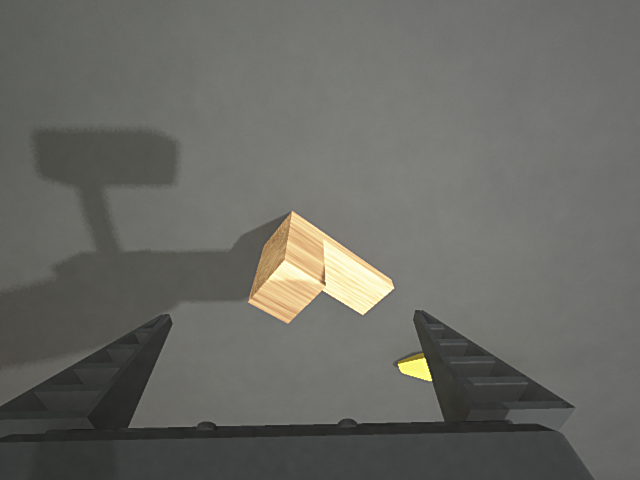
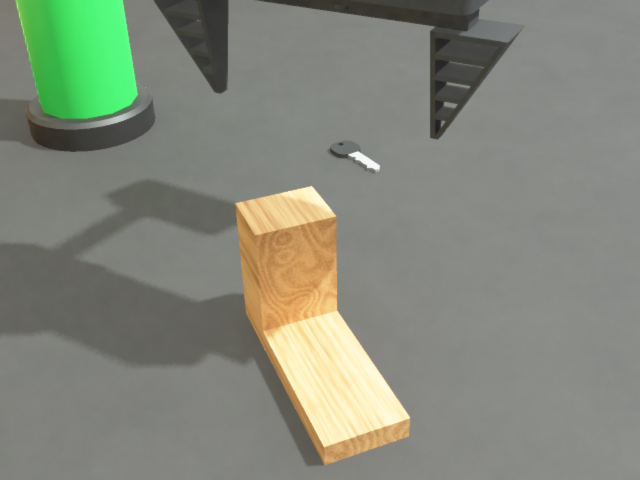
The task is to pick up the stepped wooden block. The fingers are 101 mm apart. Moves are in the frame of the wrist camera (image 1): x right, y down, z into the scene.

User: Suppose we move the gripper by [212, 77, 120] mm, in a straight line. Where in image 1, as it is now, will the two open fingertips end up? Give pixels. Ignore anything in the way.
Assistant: [500, 372] and [621, 370]

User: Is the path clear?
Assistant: Yes.
